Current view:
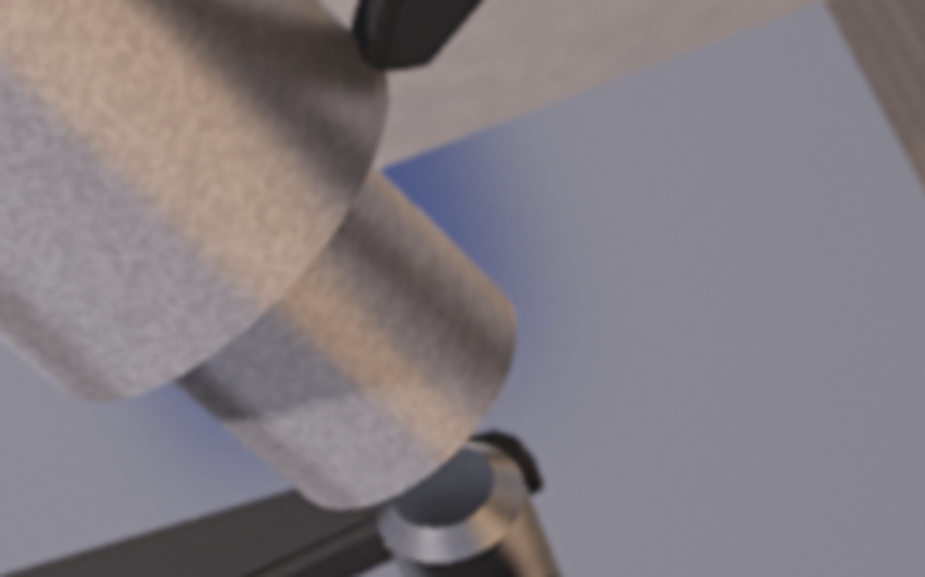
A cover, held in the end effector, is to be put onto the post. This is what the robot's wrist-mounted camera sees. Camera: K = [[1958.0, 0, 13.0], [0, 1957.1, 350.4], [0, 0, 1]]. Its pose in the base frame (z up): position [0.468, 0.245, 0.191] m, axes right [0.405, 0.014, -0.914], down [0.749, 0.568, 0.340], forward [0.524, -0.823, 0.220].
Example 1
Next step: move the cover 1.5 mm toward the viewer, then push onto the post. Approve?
Not yet. Swing the cover's rear end 19° to the right and 11° toward the viewer, pivoting on its leading end. Then make that move, and push it straight on.
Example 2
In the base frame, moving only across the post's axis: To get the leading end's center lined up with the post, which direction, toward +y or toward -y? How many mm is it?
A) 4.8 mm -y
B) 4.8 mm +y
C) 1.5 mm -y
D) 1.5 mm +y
D
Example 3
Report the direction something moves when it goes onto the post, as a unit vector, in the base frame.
[0.99, -0.14, -0.02]
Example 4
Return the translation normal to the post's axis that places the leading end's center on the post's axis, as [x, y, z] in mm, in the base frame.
[0.2, 1.5, -0.1]
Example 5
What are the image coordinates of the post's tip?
[442, 486]
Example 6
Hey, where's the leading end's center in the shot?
[401, 393]
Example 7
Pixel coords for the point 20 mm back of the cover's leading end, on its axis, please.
[242, 247]
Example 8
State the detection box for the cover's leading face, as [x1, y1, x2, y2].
[292, 281, 518, 510]
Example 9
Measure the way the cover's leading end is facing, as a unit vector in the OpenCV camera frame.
[0.71, 0.58, 0.40]
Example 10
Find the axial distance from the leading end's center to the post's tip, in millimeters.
11.0
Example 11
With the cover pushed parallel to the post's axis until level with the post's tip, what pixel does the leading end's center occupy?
[438, 474]
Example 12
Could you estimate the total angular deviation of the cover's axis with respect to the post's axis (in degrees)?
22
